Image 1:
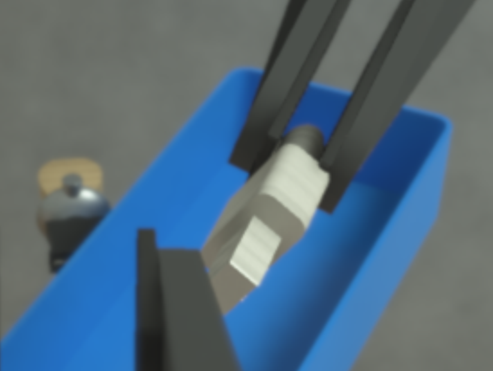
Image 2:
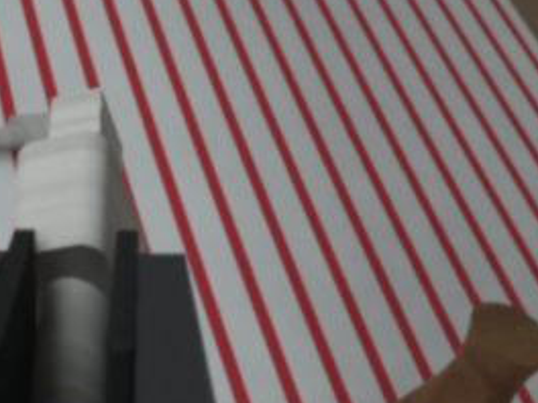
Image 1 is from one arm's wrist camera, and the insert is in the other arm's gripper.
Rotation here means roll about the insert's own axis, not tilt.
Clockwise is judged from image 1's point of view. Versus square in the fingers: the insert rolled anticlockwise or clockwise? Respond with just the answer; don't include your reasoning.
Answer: clockwise

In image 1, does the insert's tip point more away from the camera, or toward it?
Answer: toward

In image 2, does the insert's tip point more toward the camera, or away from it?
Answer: away
